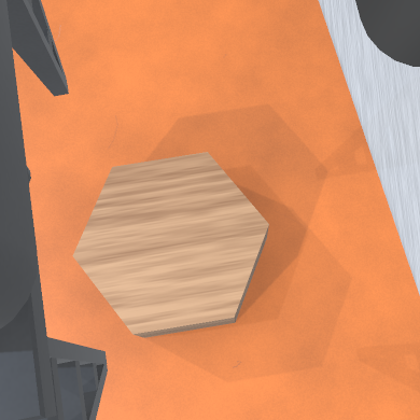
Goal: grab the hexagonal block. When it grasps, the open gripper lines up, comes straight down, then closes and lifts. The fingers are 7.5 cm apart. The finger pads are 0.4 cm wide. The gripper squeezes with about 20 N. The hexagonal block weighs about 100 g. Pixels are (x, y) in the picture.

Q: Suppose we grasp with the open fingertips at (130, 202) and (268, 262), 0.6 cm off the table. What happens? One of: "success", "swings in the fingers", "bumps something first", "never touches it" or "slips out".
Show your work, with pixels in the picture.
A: Way in: a finger hits the hexagonal block at (118, 191).
Answer: bumps something first
